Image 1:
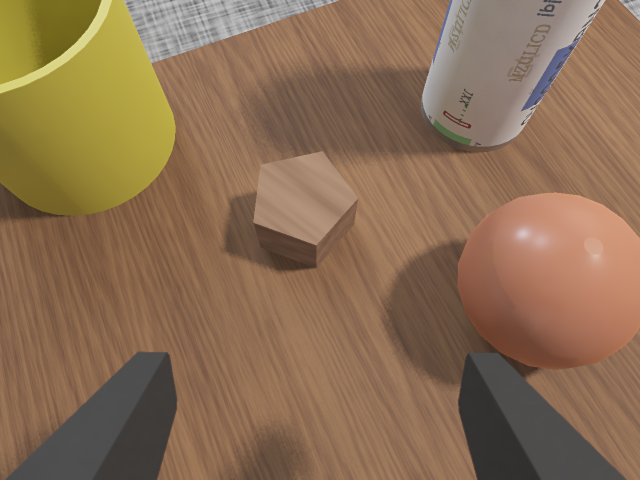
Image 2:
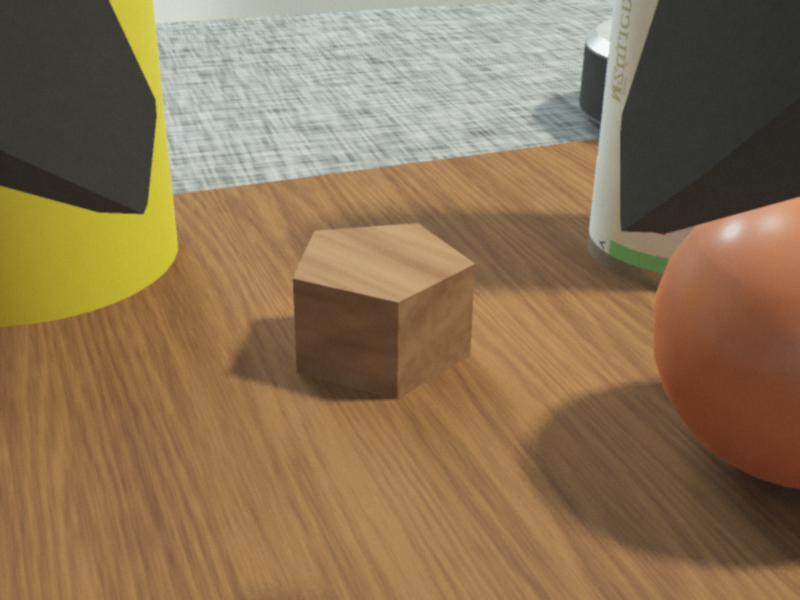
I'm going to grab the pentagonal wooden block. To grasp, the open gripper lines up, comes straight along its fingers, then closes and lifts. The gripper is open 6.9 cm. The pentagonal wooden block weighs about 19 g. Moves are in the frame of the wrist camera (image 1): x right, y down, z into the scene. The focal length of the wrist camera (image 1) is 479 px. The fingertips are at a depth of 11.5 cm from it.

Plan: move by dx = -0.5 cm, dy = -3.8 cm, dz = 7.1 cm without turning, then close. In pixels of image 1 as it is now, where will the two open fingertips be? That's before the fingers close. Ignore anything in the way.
[216, 228] and [394, 228]

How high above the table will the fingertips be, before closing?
2.9 cm

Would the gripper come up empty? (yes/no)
yes

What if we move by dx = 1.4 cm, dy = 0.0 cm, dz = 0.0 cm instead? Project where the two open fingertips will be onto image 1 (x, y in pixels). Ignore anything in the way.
[230, 376] and [518, 377]

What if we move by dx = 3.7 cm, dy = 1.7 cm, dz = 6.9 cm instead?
[326, 368] and [506, 369]

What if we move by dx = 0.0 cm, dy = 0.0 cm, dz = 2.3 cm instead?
[198, 354] and [438, 355]

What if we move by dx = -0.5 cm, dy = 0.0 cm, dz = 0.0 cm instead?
[150, 377] and [438, 378]
